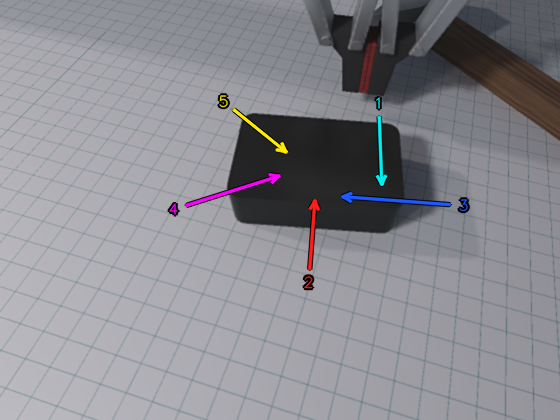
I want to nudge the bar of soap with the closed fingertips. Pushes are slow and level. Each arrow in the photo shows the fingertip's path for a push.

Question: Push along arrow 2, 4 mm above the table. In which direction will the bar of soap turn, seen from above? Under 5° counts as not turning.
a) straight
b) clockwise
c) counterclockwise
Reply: a
